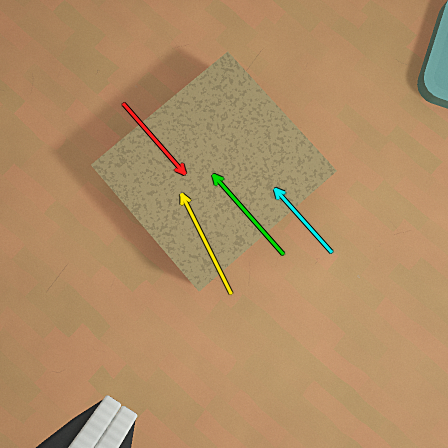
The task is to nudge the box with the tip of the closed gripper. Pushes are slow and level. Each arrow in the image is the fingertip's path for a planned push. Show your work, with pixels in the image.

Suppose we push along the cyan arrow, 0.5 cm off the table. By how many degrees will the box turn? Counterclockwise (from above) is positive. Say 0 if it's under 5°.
Center of mass: (214, 174)
Path: (331, 251) to (275, 189)
Looking along the push, its line passes 3.0 cm right of the center of mass.
Pushing on the right turns it counterclockwise.
Answer: 6
